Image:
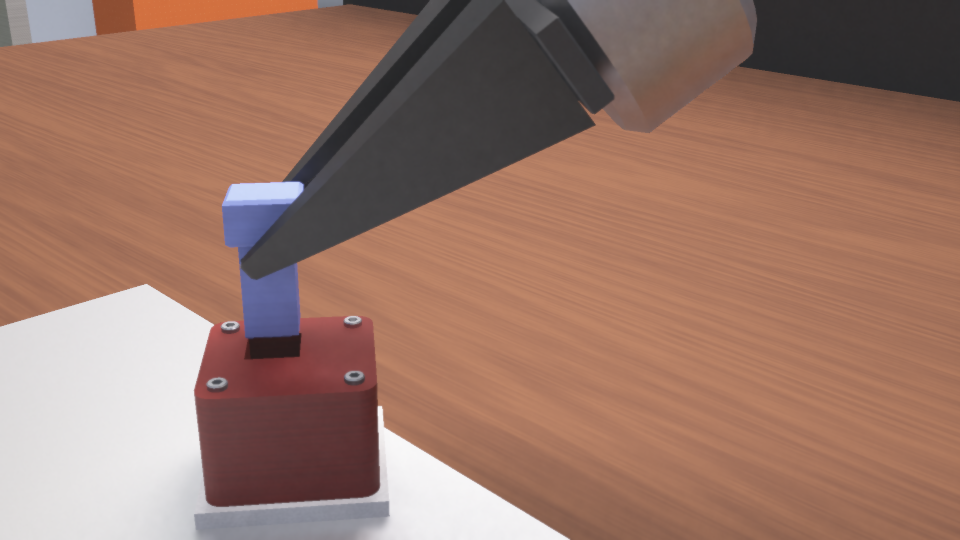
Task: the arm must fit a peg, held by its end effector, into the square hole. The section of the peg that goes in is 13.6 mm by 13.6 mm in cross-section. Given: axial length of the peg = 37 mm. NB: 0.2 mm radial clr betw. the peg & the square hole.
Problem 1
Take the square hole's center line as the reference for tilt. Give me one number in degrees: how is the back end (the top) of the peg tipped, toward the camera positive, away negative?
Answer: -4°
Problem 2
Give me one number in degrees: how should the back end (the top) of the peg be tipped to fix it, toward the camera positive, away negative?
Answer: +4°
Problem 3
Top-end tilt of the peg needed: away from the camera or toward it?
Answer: The top end needs tilting 4° toward the camera.
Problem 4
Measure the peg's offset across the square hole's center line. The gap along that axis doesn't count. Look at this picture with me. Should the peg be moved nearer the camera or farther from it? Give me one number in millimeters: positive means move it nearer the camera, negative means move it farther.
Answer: +3.2 mm
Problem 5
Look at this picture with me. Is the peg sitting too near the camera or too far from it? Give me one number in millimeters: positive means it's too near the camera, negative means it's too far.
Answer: -3.2 mm
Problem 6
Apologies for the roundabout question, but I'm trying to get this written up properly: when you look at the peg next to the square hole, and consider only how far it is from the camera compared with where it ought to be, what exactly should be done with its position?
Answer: Move it closer to the camera
